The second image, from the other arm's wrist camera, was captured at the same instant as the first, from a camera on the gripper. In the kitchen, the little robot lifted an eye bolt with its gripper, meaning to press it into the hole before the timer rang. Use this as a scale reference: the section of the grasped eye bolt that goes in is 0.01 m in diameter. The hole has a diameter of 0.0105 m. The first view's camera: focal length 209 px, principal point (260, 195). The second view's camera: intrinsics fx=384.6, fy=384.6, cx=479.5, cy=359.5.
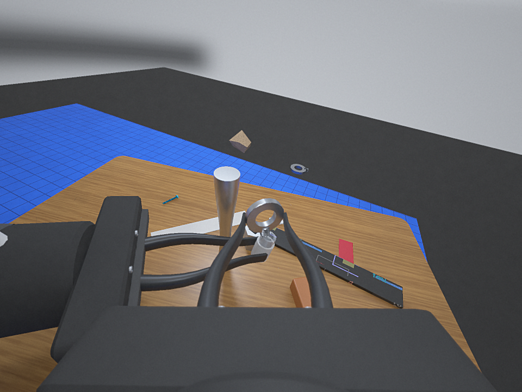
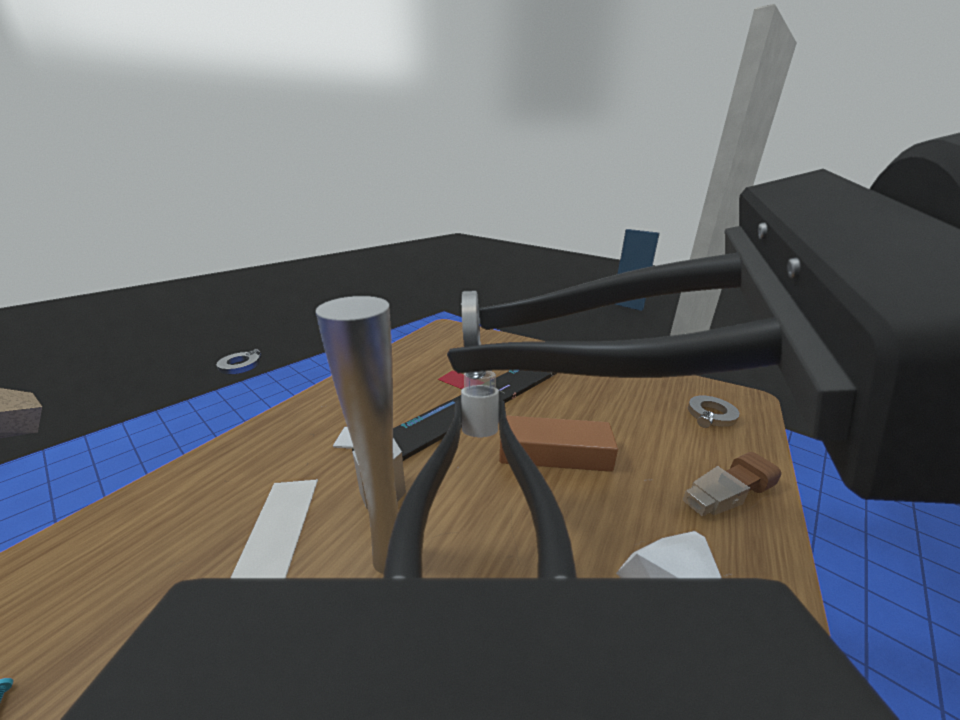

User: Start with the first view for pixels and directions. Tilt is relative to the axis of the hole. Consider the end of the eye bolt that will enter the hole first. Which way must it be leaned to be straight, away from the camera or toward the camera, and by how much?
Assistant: Toward the camera, 9.8°

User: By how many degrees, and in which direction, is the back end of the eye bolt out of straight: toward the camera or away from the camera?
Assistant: 9.8°, toward the camera

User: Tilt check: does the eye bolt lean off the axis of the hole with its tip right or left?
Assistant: right

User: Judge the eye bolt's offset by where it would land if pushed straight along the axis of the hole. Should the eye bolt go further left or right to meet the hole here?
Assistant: right

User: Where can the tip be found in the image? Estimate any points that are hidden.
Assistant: (264, 233)

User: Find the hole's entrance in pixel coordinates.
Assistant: (268, 236)

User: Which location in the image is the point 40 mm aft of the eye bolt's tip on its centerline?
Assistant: (264, 201)

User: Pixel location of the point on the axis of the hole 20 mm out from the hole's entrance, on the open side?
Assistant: (276, 221)

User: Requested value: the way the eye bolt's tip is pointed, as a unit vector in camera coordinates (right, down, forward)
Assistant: [0.01, 0.80, 0.61]

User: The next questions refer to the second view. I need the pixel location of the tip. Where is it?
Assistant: (475, 373)

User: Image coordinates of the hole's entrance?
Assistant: (479, 374)

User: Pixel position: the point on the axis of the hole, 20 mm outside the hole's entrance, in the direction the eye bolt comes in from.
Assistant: (479, 333)

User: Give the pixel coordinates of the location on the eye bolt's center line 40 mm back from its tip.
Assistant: (469, 295)

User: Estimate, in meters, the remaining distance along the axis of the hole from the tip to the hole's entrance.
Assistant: 0.0016 m

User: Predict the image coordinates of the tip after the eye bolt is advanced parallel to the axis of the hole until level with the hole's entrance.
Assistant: (475, 376)

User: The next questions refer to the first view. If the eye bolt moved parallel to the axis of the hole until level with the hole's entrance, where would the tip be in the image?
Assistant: (264, 234)

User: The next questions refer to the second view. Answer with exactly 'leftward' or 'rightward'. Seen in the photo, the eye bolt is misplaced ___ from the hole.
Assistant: leftward

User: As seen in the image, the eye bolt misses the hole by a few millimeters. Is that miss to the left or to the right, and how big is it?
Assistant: To the left, 2.0 mm
